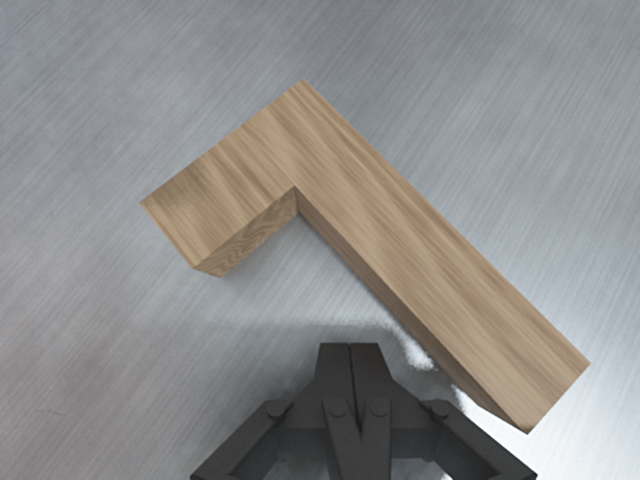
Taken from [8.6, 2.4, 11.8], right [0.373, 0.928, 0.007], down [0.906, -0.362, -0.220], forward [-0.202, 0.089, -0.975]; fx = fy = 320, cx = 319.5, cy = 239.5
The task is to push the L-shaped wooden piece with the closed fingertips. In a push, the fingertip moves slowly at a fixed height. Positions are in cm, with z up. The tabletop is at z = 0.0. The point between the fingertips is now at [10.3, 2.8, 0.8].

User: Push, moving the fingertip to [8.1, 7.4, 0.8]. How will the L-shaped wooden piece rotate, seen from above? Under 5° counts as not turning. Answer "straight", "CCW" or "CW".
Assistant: CCW
